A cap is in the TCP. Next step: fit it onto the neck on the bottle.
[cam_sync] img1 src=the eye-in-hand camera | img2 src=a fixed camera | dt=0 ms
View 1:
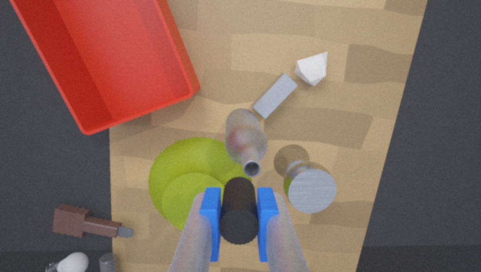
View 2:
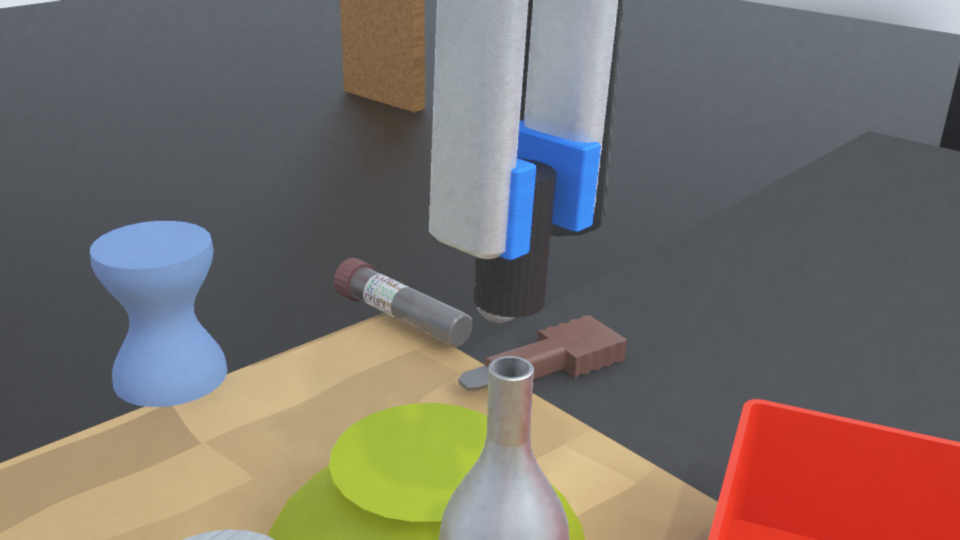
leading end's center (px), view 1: [239, 190]
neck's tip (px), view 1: [252, 169]
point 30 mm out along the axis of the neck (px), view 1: [258, 194]
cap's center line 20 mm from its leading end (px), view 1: [239, 211]
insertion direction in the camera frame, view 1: [-0.04, -0.25, 0.97]
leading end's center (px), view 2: [508, 301]
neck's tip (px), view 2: [511, 367]
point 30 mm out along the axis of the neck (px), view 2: [516, 246]
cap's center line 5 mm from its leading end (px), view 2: [510, 281]
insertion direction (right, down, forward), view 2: [-0.02, 0.89, 0.45]
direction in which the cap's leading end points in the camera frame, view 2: [-0.05, 0.90, 0.43]
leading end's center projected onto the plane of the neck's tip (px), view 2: [507, 343]
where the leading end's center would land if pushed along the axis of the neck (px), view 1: [238, 181]

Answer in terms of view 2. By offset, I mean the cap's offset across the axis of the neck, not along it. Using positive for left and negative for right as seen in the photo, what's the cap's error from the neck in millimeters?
+1.1 mm

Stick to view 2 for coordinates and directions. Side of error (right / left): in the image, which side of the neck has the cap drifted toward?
Left

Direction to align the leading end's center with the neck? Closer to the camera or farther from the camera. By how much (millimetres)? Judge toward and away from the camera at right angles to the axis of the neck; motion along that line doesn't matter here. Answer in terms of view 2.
10.8 mm closer
